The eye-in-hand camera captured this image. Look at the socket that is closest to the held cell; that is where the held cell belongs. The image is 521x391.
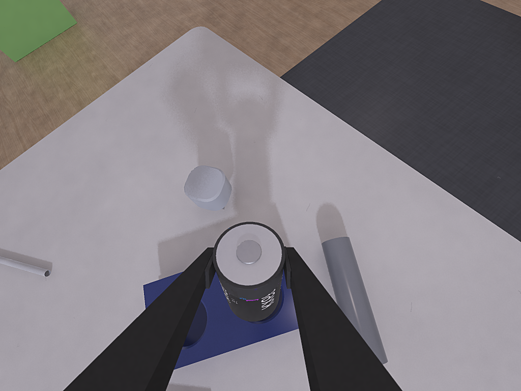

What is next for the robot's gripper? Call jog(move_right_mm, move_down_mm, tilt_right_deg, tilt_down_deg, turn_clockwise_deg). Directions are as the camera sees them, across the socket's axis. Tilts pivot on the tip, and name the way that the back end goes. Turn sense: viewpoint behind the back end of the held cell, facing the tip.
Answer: jog(-0.1, 0.1, -8, 14, 0)
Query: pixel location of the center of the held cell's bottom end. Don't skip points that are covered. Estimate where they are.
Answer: (253, 293)
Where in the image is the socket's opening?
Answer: (258, 295)
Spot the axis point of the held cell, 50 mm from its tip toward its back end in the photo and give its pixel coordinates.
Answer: (249, 262)
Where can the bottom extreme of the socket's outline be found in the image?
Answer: (258, 321)
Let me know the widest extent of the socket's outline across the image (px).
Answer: 51 px
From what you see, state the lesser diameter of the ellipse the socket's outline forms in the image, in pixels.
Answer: 47 px
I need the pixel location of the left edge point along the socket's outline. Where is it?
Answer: (235, 295)
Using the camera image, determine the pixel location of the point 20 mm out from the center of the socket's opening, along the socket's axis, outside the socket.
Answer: (252, 293)
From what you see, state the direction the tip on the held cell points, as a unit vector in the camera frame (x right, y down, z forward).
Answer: [0.01, 0.60, 0.80]
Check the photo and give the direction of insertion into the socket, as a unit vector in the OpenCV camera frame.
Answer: [0.16, 0.39, 0.91]
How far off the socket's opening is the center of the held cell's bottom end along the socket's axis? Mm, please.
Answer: Unclear from nearly end-on: probably 11 to 32 mm. A side view would settle it.
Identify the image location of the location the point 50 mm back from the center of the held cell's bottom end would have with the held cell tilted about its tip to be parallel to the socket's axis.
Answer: (233, 288)
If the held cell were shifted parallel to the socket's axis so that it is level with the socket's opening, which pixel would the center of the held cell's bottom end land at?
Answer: (258, 295)
